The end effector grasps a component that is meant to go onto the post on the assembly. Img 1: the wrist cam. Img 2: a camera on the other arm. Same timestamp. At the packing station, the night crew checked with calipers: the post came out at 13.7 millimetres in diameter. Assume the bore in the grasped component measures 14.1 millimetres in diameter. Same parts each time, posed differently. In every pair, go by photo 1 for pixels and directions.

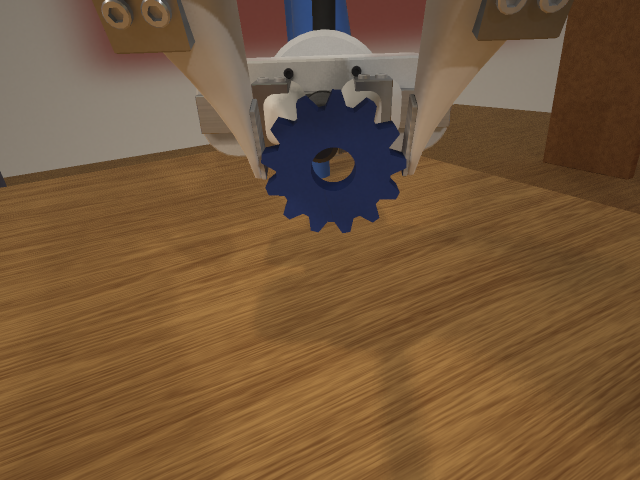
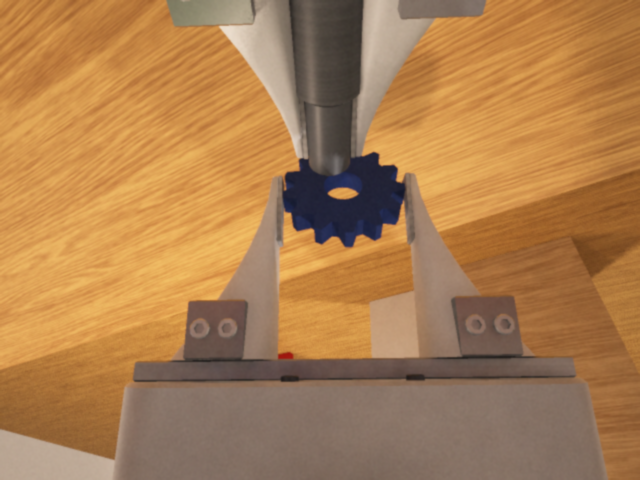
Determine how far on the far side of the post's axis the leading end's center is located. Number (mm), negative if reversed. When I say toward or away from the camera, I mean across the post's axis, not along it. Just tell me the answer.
+2

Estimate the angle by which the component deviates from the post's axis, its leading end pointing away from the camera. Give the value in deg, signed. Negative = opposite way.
0
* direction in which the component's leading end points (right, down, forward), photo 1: [0.03, -0.48, 0.88]

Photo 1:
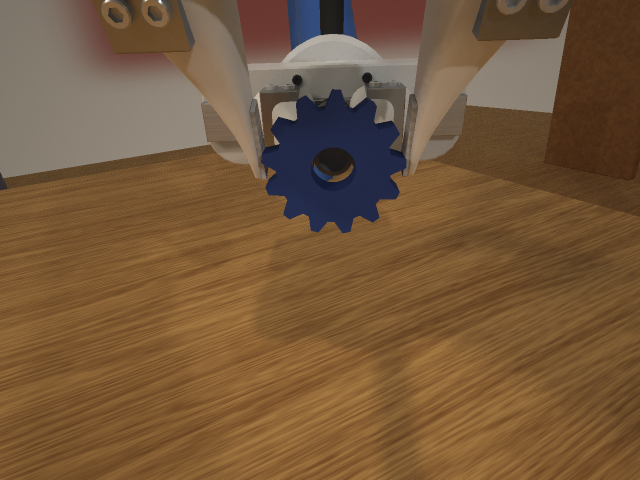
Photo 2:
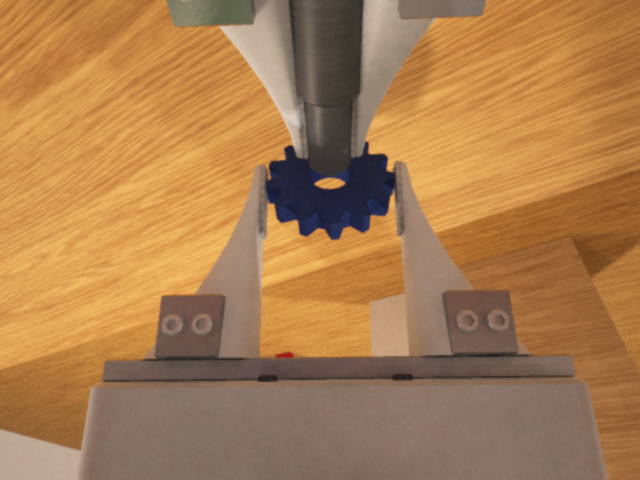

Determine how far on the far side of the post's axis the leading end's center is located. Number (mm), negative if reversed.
0

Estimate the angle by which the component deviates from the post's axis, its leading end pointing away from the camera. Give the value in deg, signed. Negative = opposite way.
0
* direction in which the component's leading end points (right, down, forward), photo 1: [0.03, -0.48, 0.88]

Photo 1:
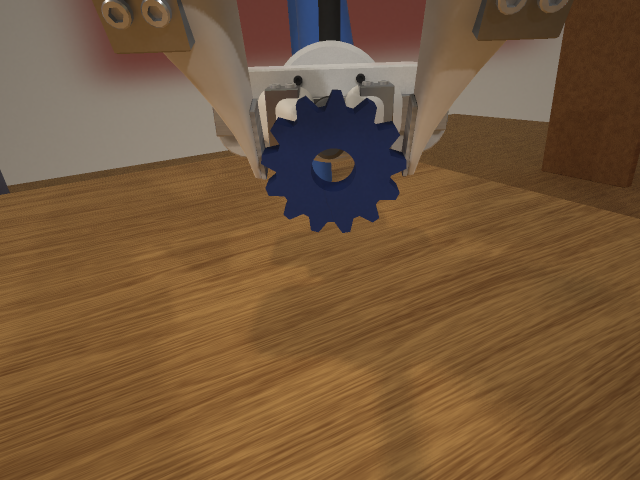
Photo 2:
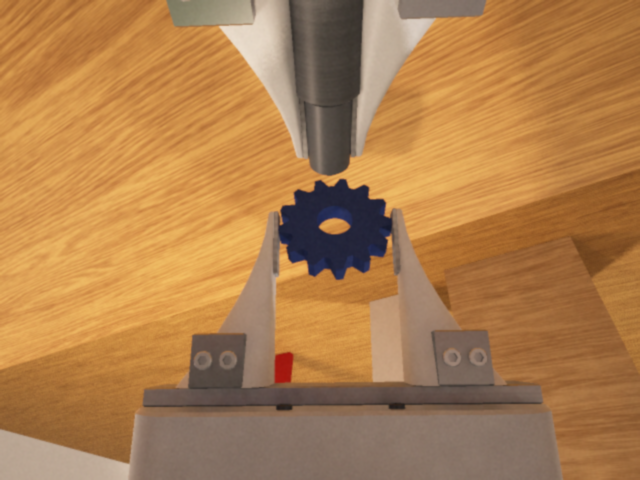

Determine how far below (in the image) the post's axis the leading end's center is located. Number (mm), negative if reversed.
0

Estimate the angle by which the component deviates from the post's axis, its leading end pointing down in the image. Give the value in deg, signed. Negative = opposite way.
-3
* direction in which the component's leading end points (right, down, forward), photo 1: [0.02, -0.50, 0.86]

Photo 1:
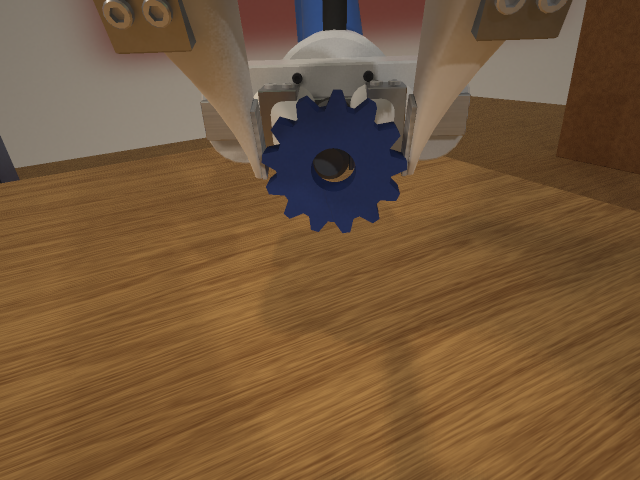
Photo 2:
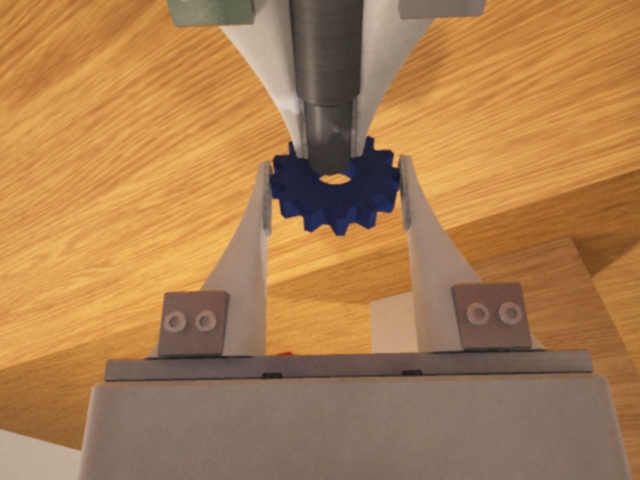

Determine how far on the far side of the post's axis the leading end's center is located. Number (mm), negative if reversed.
-1

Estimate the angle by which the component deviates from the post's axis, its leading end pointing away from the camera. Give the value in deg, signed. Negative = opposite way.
0
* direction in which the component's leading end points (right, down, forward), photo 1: [0.07, -0.50, 0.86]
